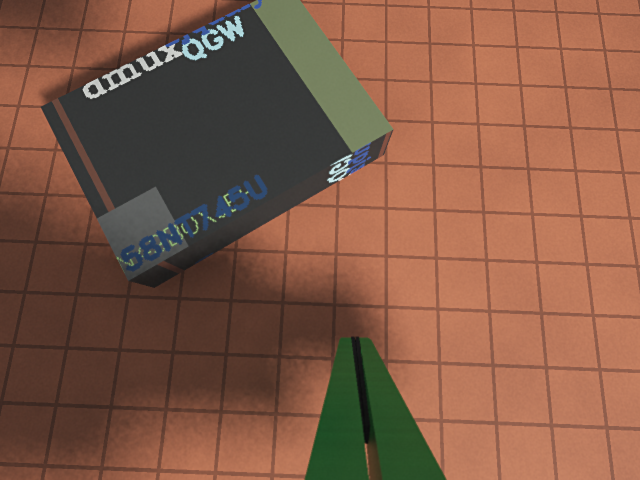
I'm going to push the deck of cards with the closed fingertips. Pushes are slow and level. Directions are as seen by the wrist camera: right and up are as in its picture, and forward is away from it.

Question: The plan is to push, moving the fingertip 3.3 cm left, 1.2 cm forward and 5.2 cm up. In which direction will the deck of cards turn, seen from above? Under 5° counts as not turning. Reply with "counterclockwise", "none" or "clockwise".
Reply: none
